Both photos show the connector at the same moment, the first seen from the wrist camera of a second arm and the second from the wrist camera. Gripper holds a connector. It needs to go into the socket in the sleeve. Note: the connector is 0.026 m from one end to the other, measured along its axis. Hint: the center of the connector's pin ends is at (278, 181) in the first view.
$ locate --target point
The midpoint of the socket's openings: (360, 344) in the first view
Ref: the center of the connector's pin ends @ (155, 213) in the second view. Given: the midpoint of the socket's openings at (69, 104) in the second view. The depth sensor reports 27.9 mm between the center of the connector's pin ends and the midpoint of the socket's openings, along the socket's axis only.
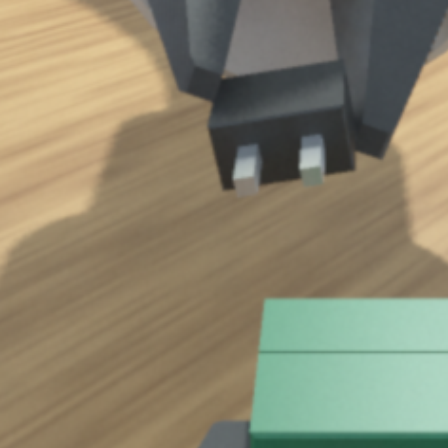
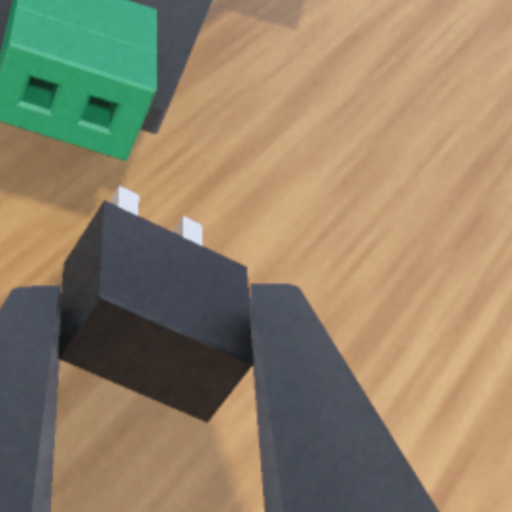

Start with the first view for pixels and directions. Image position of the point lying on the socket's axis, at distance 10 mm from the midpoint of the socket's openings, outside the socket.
(360, 296)
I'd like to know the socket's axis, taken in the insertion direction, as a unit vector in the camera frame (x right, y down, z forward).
[0.00, 0.54, -0.84]
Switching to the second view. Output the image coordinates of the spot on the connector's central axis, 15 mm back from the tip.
(155, 295)
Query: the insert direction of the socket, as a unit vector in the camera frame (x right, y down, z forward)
[0.01, -0.59, 0.81]
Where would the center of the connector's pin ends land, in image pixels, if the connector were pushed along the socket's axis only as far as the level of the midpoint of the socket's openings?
(156, 92)
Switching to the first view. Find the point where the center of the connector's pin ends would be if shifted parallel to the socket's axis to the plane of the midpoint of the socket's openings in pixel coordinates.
(265, 299)
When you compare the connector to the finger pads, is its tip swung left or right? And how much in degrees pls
0°
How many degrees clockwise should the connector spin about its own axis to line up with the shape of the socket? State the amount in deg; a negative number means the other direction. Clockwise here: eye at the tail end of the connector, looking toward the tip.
-9
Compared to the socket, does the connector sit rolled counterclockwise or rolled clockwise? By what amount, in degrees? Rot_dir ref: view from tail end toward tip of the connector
9° clockwise
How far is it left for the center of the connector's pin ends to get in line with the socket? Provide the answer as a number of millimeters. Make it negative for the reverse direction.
-10.0
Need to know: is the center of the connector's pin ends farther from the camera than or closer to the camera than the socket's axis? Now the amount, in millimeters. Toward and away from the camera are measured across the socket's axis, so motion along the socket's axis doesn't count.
4.7 mm closer
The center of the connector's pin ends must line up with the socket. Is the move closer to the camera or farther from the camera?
farther
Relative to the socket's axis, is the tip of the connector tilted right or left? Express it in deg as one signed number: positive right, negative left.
0
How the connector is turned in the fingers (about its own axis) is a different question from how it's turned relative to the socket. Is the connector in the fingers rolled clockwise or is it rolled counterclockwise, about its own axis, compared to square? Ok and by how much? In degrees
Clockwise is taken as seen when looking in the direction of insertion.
30° clockwise
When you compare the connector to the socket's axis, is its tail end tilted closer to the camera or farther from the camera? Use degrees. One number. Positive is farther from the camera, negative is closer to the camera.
0
